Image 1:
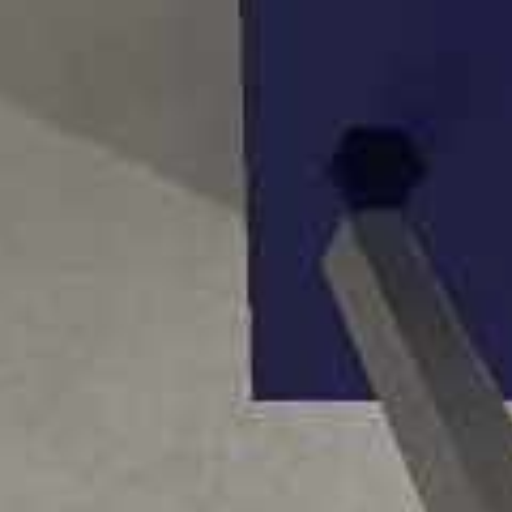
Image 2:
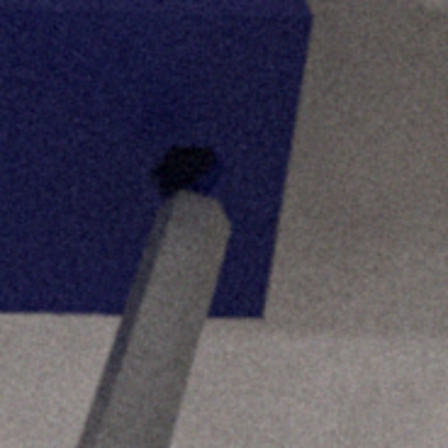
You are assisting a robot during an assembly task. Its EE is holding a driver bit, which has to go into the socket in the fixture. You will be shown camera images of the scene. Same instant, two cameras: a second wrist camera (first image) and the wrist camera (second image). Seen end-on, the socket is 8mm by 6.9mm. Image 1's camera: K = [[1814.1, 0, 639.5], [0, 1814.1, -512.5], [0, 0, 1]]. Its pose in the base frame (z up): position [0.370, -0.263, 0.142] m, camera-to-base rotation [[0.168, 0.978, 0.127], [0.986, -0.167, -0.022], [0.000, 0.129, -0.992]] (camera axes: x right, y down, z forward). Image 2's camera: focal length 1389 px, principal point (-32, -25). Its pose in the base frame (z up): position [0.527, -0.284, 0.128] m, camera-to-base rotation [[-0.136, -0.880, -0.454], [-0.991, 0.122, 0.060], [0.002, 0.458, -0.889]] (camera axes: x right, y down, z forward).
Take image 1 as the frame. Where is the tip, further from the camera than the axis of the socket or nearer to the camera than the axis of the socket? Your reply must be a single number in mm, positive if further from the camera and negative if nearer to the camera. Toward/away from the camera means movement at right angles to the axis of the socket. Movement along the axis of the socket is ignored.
1.3
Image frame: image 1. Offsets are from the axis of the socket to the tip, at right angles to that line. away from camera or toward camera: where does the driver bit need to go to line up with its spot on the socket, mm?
toward camera, 1.3 mm
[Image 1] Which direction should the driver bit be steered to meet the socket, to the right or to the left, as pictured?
It should be steered to the left.
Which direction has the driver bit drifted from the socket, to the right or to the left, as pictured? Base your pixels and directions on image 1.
It has drifted to the right.
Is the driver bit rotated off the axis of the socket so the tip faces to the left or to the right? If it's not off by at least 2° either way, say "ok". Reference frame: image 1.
left
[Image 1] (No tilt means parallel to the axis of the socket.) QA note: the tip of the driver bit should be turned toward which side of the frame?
Right
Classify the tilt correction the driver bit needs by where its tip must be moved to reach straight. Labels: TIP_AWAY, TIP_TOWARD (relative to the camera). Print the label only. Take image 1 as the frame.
TIP_TOWARD
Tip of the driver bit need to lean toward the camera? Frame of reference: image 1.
Yes
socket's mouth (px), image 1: (375, 172)
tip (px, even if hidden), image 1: (369, 252)
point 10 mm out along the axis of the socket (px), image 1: (355, 240)
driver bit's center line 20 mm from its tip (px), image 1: (429, 376)
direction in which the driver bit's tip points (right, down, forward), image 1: [-0.33, 0.00, 0.94]
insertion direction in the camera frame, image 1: [0.00, -0.13, 0.99]
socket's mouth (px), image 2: (189, 176)
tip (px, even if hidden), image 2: (195, 215)
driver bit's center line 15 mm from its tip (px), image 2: (161, 324)
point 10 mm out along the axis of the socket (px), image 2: (203, 235)
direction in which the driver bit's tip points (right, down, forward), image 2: [0.34, -0.53, 0.78]
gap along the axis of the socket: 9.0 mm
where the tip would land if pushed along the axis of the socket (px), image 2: (183, 163)
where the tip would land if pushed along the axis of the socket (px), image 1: (386, 191)
